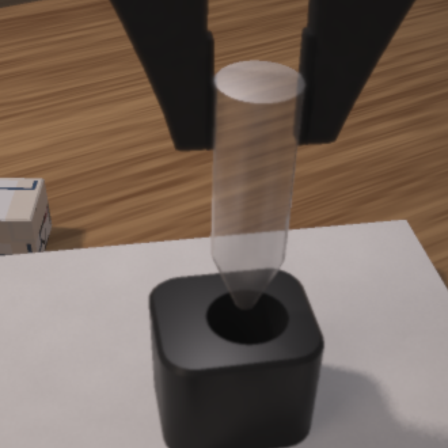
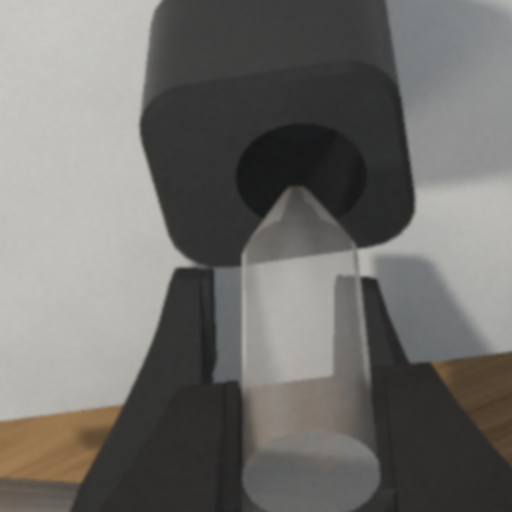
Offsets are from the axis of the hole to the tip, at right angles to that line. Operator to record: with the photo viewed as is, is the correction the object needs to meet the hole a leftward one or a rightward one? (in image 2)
Rightward
